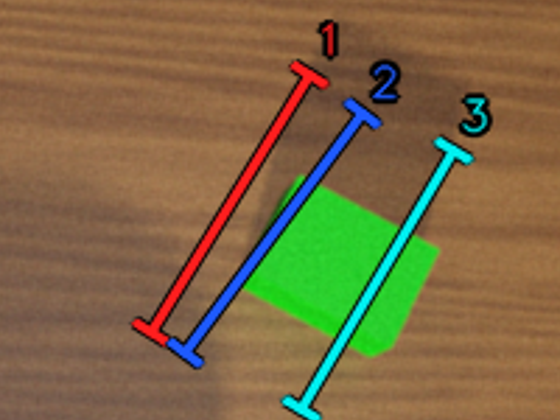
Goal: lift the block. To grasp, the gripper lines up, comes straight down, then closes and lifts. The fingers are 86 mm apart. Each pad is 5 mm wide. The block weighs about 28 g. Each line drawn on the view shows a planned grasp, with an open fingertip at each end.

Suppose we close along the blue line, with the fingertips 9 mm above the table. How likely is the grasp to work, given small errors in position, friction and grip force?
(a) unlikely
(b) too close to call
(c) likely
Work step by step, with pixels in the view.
Open fingertips: (185, 352) and (362, 113)
Way in: clear.
The fingers overlap it by 15 mm from their tips.
Width at the pads: 30 mm
Once gripped, the pads press on it head-on.
Weight: about 28 g
Center of mass: (335, 267), 20 mm horizontally from the middle of where it's gripped
The pads can hold that.
Answer: c
